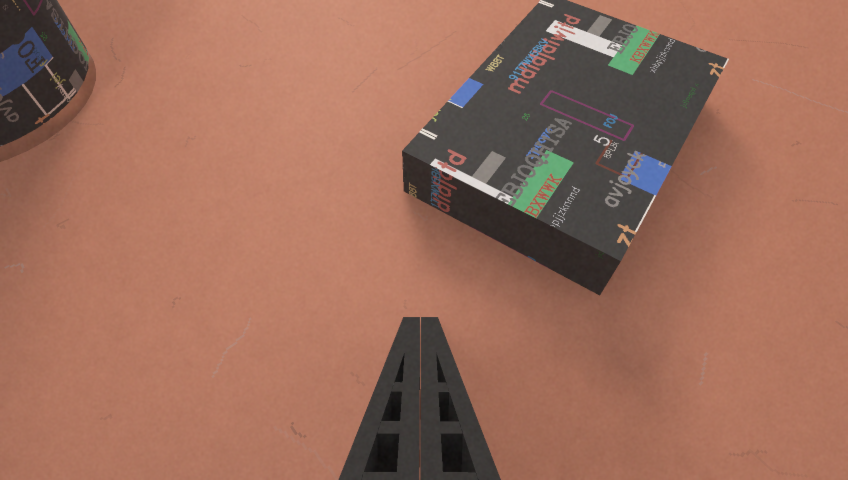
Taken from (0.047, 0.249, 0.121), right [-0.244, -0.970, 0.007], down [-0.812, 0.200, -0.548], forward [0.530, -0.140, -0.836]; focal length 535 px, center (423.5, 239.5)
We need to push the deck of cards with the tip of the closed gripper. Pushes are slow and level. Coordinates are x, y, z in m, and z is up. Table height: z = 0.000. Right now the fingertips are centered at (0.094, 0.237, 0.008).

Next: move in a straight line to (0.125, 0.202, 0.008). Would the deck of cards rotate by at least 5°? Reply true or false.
false

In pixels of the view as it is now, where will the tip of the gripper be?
(516, 197)

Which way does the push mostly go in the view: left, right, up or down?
up

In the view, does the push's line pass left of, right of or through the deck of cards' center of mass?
Through it

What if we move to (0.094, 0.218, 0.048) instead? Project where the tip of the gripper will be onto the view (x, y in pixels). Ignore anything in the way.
(526, 212)
